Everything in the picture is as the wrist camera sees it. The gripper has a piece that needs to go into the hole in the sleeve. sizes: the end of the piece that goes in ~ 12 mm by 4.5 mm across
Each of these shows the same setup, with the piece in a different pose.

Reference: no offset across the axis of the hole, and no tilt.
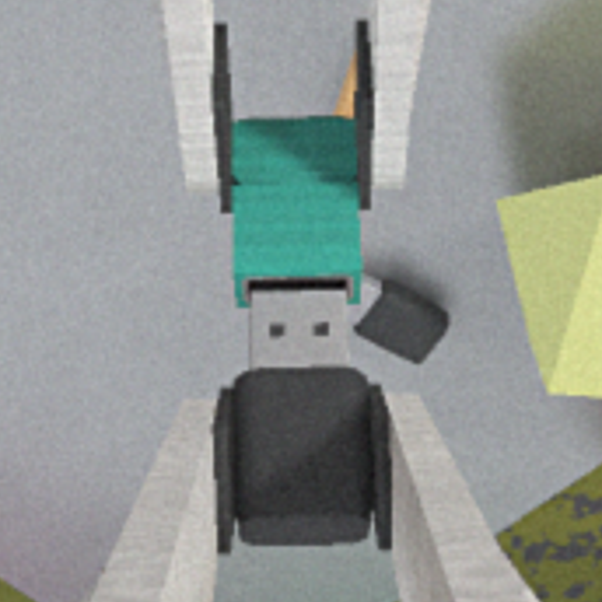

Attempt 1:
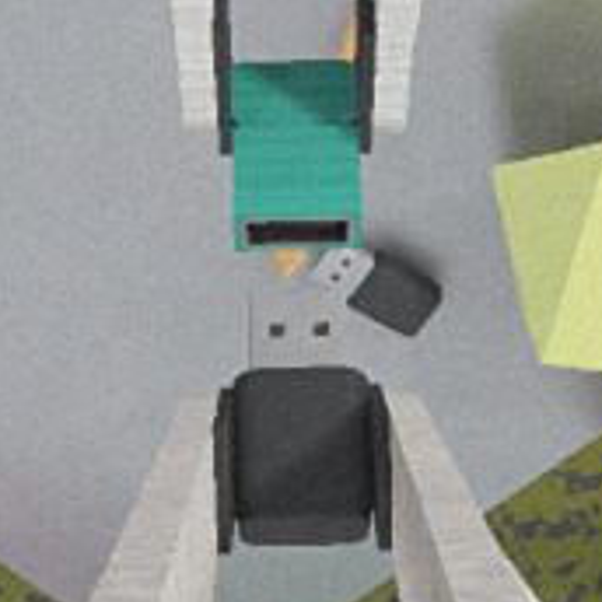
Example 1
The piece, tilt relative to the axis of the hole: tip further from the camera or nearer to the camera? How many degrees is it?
0°
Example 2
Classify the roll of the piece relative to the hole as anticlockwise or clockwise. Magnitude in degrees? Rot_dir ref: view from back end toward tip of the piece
anticlockwise, 1°
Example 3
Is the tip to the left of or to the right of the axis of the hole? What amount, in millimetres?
left, 0.1 mm
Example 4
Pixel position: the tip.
[298, 298]
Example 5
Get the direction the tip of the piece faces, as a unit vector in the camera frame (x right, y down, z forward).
[-0.02, -0.89, 0.46]

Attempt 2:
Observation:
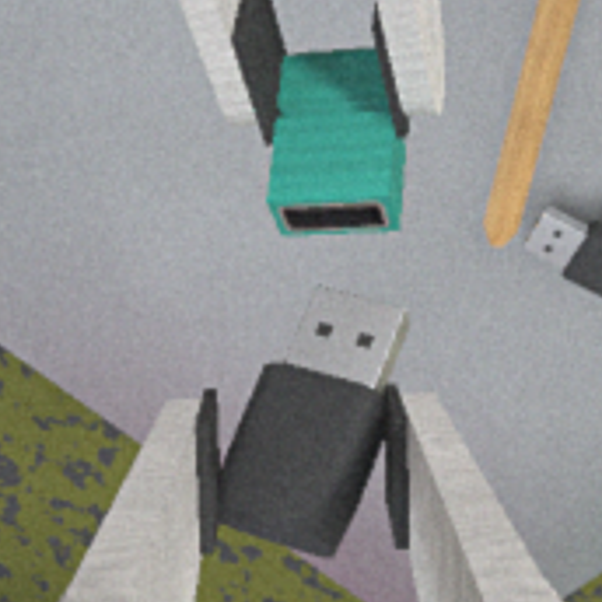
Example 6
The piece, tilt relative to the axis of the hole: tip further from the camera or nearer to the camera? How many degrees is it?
nearer, 5°
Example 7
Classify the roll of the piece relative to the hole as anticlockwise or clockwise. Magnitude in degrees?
clockwise, 2°
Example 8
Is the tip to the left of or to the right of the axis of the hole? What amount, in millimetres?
right, 4.7 mm
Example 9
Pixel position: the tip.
[363, 303]
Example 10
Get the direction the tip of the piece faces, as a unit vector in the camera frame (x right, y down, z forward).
[0.36, -0.87, 0.34]
